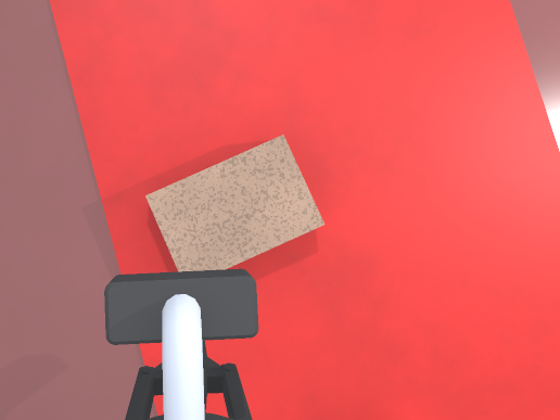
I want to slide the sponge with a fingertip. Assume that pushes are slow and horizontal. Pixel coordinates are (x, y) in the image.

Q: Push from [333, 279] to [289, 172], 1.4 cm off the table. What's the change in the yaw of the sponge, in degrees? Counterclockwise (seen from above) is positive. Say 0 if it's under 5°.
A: 35
